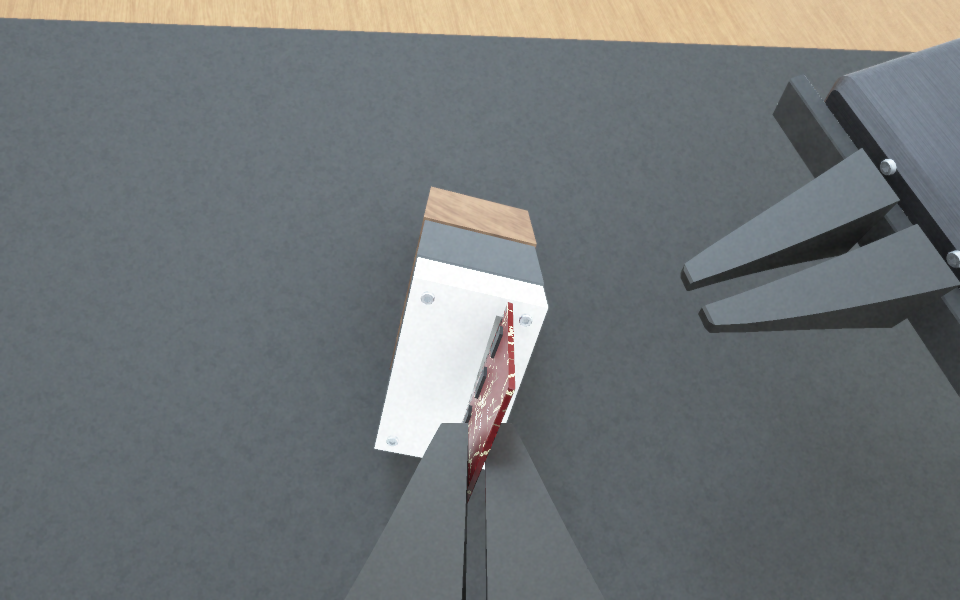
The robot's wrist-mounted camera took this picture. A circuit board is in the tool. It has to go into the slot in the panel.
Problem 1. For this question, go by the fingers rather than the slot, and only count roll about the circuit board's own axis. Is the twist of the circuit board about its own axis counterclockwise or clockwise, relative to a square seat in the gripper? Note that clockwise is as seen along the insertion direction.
clockwise

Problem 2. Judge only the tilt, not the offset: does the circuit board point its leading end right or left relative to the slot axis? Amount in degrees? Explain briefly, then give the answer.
Leading end at [485, 366]
50 mm back along its center line: [478, 468]
If it were straight, that would be at [489, 488]
The difference has a component of 11.1 px left
At about 4.29 px/mm, that's 11.1 / 4.29 = 2.6 mm
Its back end leans asin(2.6 / 50) = 3° that way, so its leading end points right
So: right, 3 degrees

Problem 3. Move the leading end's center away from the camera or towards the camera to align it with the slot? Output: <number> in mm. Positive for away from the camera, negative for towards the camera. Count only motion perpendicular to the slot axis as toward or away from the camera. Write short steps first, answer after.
Leading end at [485, 366], slot at [481, 378]
Gap along the axis ≈ 2.3 mm
Pushed straight in, it lands at [485, 361]
Its miss has a component of 16.3 px towards the camera
Scale that way ≈ 2.56 px/mm
Offset = 16.3 / 2.56 = 6.4 mm
So: 6.4

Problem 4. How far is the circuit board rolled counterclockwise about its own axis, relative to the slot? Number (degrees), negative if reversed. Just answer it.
-4

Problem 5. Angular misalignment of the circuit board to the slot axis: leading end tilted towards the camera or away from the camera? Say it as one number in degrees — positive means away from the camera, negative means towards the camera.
7

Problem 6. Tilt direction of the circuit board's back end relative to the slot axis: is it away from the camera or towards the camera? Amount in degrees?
towards, 7 degrees
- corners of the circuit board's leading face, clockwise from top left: [507, 302], [512, 304], [465, 423], [461, 422]
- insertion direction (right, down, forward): [-0.01, -0.47, 0.88]
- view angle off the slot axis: 36 degrees
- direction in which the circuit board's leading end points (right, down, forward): [0.04, -0.36, 0.93]
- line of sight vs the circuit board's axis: 28 degrees
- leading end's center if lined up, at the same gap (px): [481, 382]
